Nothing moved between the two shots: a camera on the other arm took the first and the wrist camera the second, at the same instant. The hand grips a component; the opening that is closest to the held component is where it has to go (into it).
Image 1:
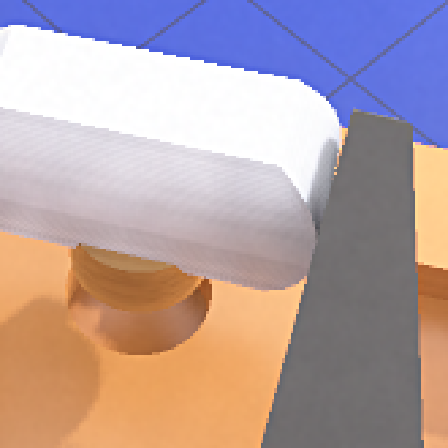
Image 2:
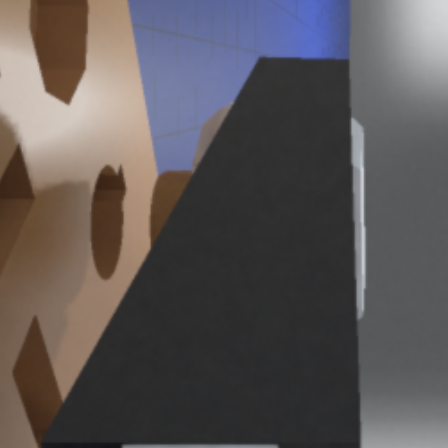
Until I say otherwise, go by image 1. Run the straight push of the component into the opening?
Yes. It's lined up and straight, so guide it straight in.

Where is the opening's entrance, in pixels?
[138, 289]

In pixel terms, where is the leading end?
[139, 254]

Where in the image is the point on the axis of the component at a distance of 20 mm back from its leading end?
[141, 169]

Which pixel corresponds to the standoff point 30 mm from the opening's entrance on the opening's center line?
[142, 167]

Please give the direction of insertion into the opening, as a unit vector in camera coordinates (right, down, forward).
[0.02, 0.56, 0.83]

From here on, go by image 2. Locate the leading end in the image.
[162, 223]

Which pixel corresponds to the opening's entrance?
[107, 222]

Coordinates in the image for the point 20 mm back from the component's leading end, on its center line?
[275, 224]

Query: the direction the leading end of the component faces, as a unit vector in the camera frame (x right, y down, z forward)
[-1.00, -0.01, -0.06]

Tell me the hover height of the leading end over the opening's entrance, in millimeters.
9.5

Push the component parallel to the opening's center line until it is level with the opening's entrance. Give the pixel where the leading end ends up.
[107, 222]

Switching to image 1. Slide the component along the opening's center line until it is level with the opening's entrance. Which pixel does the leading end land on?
[138, 289]

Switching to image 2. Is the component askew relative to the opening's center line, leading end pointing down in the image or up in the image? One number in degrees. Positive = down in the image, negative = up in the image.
0
